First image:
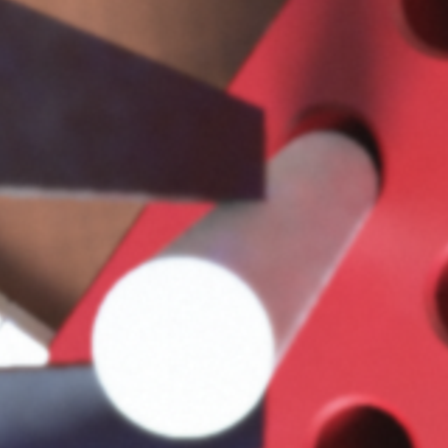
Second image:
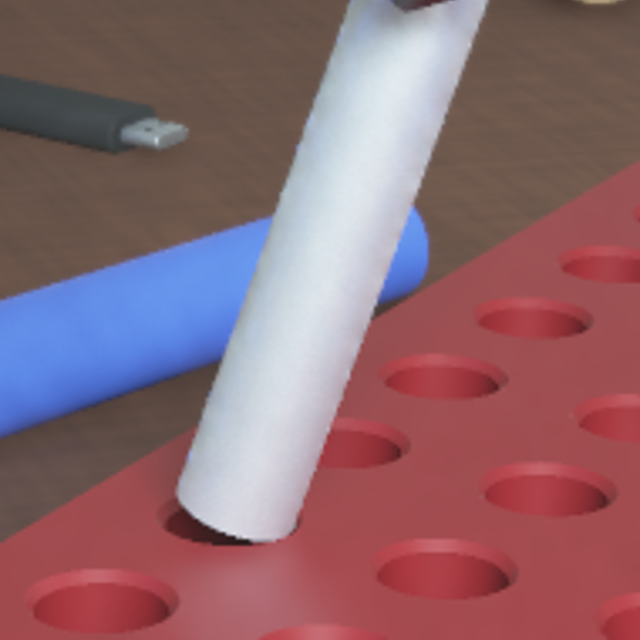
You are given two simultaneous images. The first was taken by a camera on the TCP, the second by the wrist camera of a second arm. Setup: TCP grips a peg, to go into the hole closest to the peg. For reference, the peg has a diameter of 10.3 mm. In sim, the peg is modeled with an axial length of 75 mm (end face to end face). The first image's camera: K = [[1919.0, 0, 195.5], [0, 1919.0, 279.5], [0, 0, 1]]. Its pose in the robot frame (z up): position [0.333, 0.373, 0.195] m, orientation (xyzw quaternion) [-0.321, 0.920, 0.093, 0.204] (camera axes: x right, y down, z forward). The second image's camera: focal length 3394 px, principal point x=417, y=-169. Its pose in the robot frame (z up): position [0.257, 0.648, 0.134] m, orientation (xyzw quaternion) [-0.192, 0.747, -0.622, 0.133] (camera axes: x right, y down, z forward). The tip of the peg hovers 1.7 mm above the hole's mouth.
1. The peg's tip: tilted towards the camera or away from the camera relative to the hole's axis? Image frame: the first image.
away
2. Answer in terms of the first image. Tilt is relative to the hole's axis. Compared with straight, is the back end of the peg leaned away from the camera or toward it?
Toward the camera
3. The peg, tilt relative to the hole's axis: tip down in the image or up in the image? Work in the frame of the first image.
up
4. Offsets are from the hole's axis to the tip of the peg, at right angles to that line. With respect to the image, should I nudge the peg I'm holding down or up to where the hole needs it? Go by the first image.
up
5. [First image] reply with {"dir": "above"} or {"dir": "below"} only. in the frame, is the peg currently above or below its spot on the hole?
{"dir": "below"}
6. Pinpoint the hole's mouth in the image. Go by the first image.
x=328, y=166
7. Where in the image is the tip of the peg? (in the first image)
x=323, y=185
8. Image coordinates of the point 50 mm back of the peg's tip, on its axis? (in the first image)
x=246, y=273
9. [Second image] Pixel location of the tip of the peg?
x=235, y=506
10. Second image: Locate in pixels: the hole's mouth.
x=229, y=516
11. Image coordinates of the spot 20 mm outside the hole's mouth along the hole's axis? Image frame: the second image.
x=236, y=289
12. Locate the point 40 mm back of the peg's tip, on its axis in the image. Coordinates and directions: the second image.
x=390, y=78
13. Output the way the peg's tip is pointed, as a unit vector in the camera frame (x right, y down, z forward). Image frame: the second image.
[-0.33, 0.91, 0.25]
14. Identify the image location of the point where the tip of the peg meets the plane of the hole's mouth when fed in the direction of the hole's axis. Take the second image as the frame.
x=234, y=525
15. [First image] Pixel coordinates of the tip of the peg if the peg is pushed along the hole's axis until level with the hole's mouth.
x=329, y=186
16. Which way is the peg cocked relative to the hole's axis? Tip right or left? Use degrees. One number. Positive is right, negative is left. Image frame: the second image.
-17
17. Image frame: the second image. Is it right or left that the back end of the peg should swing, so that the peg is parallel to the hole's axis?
left
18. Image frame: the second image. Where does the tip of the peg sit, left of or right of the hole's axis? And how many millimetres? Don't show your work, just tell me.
right, 0.5 mm
